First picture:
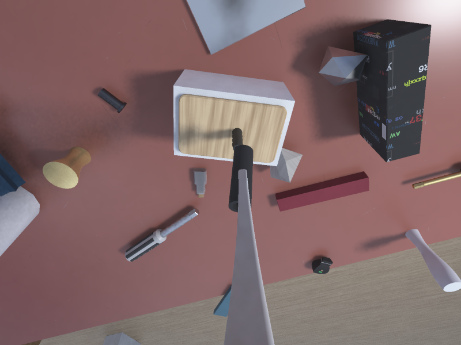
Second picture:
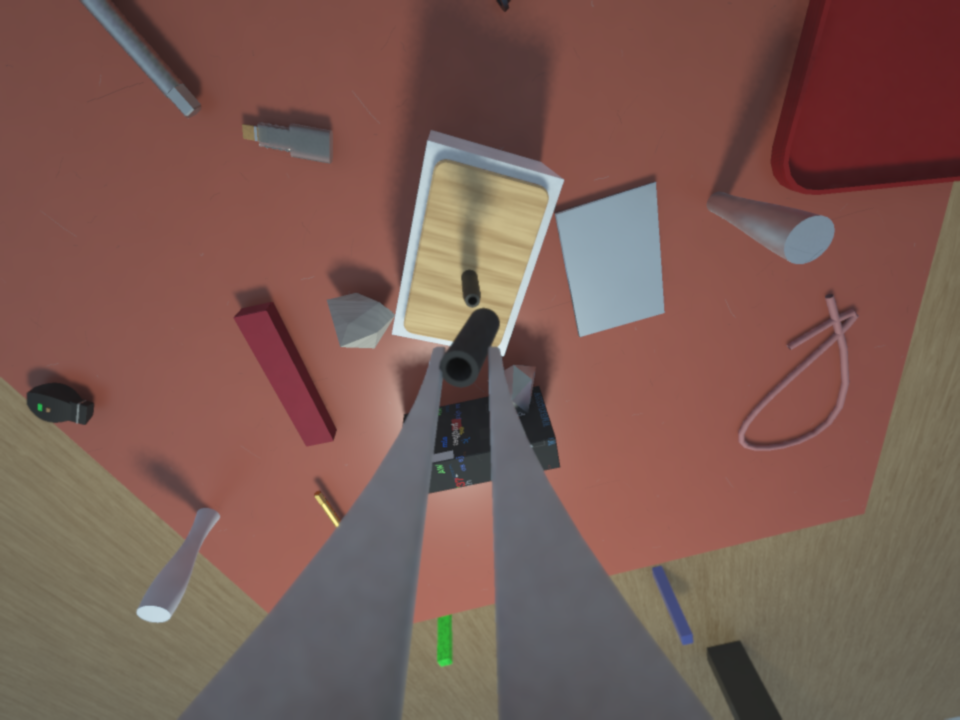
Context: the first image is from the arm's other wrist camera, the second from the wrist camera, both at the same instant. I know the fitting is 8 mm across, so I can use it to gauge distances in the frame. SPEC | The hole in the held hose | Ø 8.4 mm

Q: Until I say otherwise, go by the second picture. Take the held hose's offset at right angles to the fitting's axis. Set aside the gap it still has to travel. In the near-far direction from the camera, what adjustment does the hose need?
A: Move it nearer the camera.
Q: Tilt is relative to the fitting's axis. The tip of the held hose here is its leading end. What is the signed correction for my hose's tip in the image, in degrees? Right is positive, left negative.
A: -14.4°
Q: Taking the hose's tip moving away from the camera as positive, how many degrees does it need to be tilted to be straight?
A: -8.8°
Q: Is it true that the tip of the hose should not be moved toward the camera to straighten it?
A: No
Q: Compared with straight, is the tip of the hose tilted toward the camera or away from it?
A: The tip is tilted 8.8° away from the camera.
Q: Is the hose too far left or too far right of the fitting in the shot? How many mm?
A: Right, 3.4 mm
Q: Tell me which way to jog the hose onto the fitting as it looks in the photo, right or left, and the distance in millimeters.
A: Left, 3.4 millimeters
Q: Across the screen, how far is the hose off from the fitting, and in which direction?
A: 3.4 mm to the right
